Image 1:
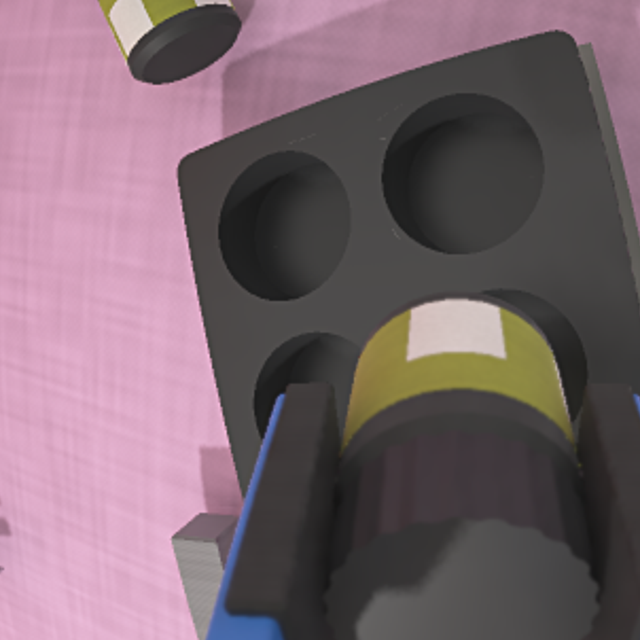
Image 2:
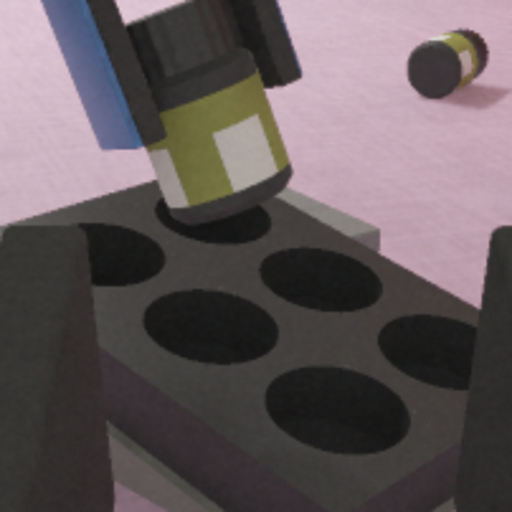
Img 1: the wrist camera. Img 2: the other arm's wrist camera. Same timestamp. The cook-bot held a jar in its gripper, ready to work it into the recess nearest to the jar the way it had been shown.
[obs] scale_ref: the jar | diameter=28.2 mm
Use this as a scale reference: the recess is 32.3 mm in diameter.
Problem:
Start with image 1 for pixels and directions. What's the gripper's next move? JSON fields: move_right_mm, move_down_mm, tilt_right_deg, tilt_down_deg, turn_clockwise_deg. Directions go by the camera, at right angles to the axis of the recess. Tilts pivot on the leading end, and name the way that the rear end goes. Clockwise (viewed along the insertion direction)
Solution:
{"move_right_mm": -0.4, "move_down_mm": 3.1, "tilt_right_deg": -15, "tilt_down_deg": -27, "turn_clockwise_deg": 0}
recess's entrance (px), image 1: (502, 373)
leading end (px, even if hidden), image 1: (456, 373)
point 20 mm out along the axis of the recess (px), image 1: (477, 384)
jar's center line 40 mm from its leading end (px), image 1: (461, 591)
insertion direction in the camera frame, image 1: [0.29, -0.19, 0.94]
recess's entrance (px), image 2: (211, 325)
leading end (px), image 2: (235, 202)
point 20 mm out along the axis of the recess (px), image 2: (221, 251)
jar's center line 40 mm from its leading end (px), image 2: (169, 24)
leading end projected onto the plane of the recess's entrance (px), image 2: (216, 332)
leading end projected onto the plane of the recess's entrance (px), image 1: (505, 357)
